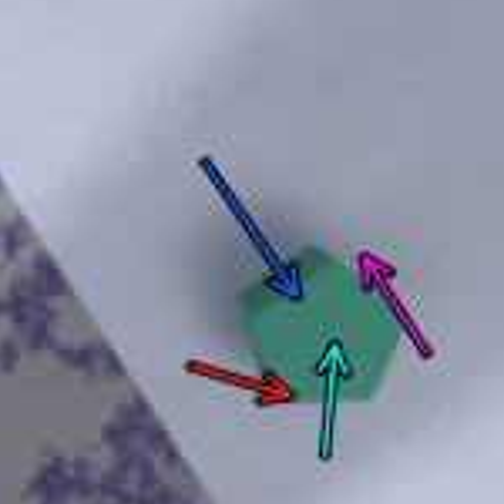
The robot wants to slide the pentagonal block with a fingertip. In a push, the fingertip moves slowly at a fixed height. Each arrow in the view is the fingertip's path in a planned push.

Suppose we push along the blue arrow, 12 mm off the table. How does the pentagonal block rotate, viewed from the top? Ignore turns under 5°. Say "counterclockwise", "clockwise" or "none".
none
